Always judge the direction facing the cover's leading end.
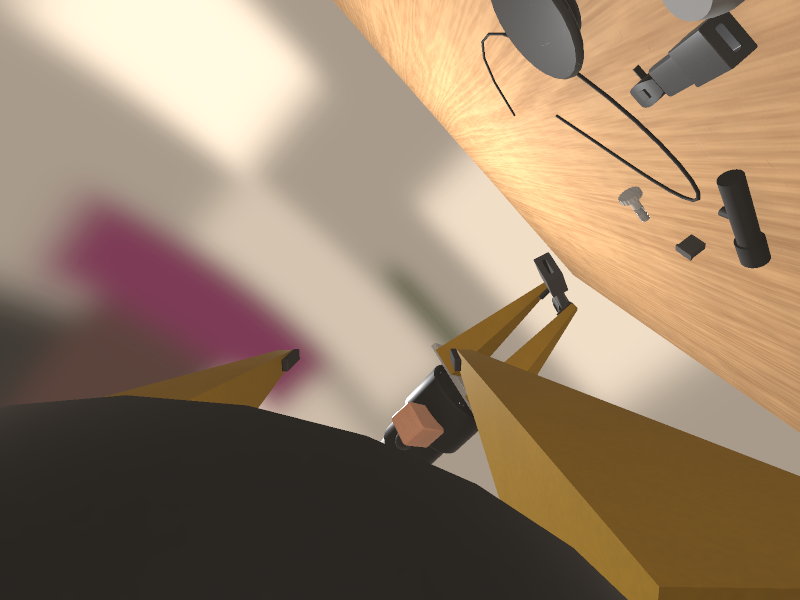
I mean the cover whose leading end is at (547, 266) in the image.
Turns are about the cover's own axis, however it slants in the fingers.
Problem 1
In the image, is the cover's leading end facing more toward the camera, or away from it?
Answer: Toward
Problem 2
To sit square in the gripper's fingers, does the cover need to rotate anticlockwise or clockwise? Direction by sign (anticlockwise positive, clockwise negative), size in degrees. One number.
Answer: 13.5
